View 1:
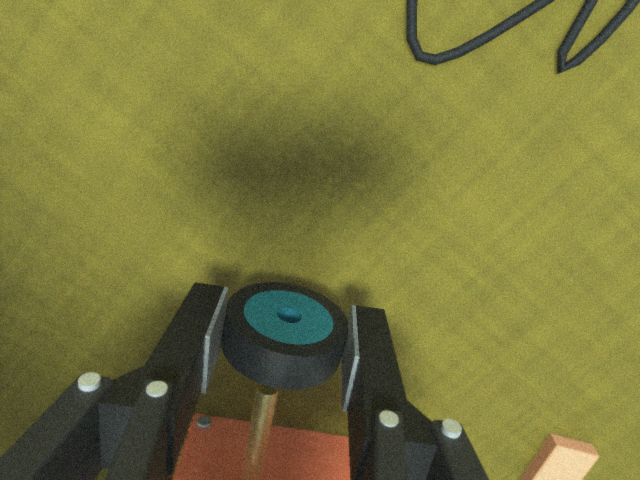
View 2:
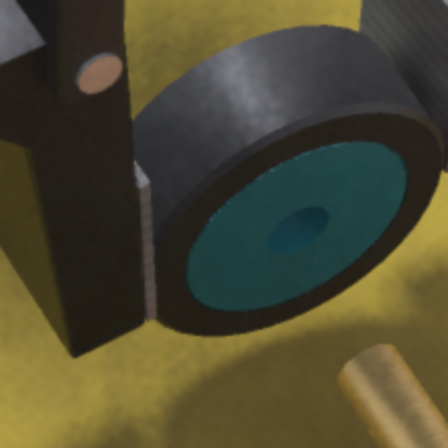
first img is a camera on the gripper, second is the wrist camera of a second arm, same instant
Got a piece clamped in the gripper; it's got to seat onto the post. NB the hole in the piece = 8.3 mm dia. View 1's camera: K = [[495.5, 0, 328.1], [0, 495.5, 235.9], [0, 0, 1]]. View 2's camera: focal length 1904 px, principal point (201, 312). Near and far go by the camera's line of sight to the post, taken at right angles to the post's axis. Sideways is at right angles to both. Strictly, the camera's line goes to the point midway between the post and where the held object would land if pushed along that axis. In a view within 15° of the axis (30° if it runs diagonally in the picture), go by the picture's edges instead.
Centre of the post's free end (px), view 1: (267, 387)
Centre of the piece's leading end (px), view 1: (281, 348)
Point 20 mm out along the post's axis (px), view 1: (276, 342)
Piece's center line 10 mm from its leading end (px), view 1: (287, 324)
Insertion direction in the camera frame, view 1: [-0.19, 0.89, 0.41]
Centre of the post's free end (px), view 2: (366, 366)
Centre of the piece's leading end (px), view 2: (298, 230)
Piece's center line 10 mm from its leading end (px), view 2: (260, 169)
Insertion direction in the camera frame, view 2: [0.47, 0.74, -0.48]
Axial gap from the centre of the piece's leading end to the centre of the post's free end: 19 mm
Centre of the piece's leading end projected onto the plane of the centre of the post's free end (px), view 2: (381, 351)
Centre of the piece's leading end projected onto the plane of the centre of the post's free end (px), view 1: (272, 391)
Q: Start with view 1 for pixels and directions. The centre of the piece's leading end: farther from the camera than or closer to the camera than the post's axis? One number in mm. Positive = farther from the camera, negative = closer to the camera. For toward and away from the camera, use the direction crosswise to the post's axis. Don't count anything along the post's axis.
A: -2
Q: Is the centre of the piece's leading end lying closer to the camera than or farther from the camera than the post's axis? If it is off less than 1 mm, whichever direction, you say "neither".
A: Closer
